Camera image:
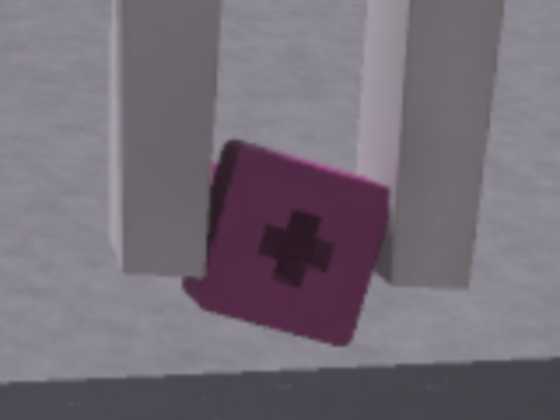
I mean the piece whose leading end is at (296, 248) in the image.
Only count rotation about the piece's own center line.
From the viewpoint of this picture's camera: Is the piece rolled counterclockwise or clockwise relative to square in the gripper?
clockwise
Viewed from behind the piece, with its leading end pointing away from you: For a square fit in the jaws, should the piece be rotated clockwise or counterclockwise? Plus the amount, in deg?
clockwise, 13.3°
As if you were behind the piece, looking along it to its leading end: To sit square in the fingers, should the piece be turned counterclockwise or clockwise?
clockwise
